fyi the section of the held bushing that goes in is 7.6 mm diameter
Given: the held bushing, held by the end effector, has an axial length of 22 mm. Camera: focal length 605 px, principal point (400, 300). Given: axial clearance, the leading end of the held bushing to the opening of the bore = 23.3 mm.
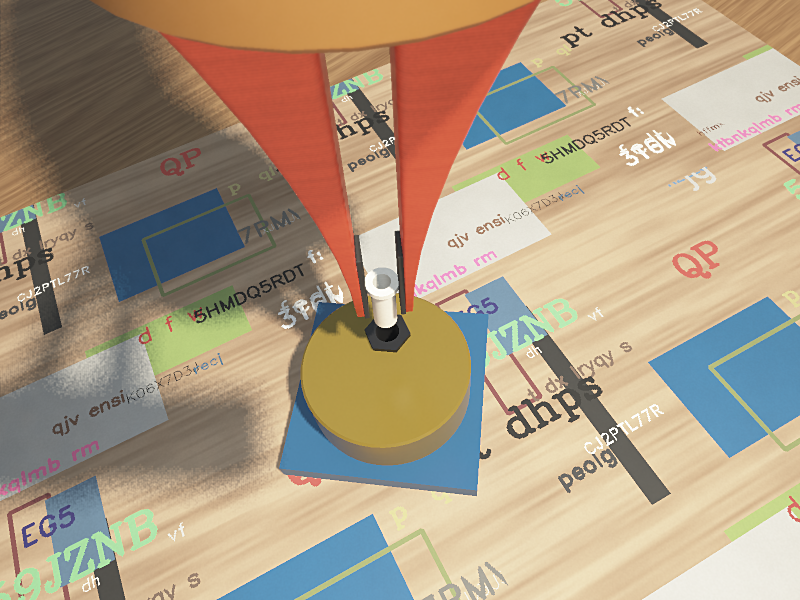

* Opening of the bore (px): (387, 331)
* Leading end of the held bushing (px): (385, 317)
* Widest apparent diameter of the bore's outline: 24 px
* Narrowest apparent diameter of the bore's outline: 21 px
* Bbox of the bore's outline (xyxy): [375, 321, 399, 341]
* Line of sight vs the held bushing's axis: 30°
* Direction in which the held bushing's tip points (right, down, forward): [0.03, 0.52, 0.86]
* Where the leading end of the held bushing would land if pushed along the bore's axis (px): (392, 350)
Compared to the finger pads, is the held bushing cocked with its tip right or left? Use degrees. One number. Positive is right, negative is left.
0
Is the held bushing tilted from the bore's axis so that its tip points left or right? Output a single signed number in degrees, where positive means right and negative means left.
-2
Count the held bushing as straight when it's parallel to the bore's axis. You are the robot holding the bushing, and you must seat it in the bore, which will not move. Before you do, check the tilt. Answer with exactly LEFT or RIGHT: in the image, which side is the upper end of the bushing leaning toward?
RIGHT
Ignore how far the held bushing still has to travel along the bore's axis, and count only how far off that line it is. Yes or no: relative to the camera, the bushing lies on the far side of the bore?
No
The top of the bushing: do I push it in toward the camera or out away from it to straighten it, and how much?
Out away from the camera, 2 degrees
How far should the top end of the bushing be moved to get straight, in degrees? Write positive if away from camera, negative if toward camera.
+2°
